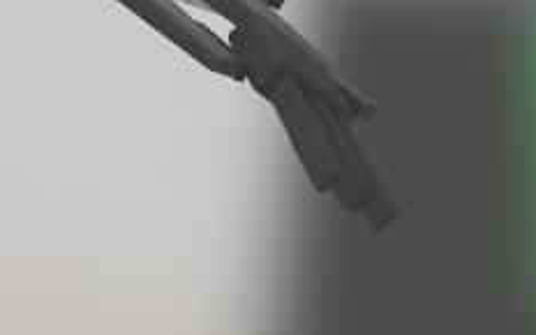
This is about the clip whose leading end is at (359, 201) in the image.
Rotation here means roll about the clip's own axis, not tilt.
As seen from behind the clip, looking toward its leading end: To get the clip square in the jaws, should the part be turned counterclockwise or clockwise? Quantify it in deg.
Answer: 16 degrees clockwise
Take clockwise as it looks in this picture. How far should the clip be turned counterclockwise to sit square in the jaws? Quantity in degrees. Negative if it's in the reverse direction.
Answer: 16
